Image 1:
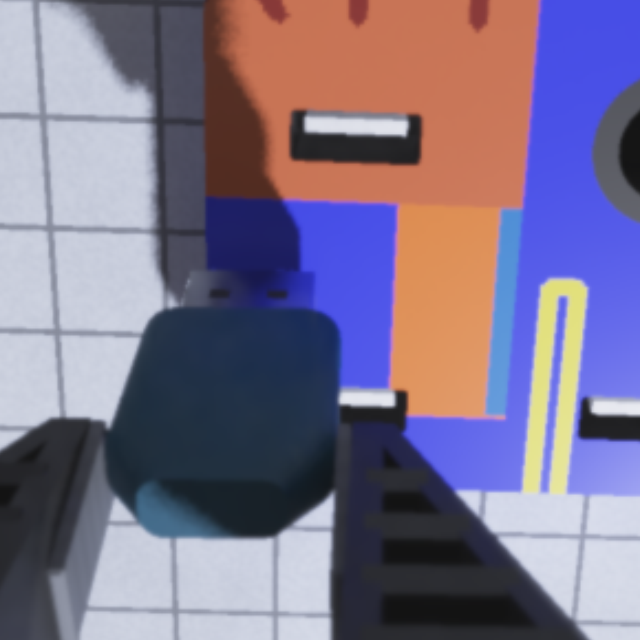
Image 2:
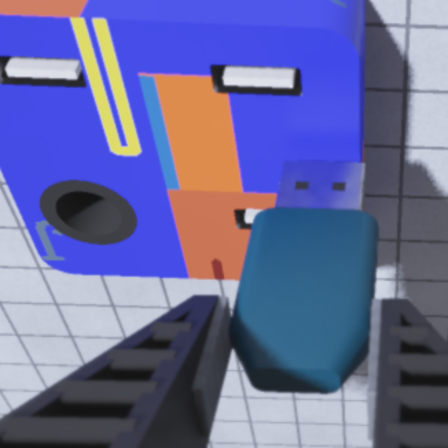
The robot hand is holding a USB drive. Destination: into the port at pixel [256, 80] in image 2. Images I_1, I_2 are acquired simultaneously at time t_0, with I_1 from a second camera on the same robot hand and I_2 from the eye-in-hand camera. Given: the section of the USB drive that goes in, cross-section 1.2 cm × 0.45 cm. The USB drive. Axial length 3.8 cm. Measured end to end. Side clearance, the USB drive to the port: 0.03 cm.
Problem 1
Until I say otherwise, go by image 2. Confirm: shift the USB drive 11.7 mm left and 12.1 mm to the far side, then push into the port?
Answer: Not yet. That move goes the wrong way. Swing the USB drive's tail end 3° to the far side, pivoting on its leading end. Move the USB drive 11.7 mm left and 12.1 mm to the near side. Then push it straight in.

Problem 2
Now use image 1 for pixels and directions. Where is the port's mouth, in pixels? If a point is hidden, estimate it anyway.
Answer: (346, 409)

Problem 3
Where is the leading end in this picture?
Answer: (254, 291)

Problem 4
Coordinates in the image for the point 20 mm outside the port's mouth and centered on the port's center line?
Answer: (341, 508)

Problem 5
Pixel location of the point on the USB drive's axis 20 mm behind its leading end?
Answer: (235, 389)

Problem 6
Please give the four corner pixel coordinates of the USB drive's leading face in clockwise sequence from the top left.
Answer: (190, 268), (316, 270), (316, 312), (192, 311)

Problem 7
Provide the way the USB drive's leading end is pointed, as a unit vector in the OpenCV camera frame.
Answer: [-0.01, -0.43, 0.90]

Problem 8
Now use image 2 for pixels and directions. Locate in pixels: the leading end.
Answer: (324, 172)

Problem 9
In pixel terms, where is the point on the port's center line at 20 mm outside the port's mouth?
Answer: (234, 180)

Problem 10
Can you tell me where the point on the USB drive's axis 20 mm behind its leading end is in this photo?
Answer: (310, 270)

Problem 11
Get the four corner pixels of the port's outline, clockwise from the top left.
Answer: (209, 63), (300, 67), (302, 96), (213, 93)

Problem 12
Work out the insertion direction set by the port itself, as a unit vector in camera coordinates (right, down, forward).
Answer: [0.02, -0.75, 0.67]

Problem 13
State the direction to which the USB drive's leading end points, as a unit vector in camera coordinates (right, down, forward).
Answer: [0.03, -0.71, 0.71]

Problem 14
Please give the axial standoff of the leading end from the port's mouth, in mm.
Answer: 3.3

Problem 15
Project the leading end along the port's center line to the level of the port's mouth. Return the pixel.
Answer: (326, 157)

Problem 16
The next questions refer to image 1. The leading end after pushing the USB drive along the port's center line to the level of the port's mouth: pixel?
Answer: (257, 279)
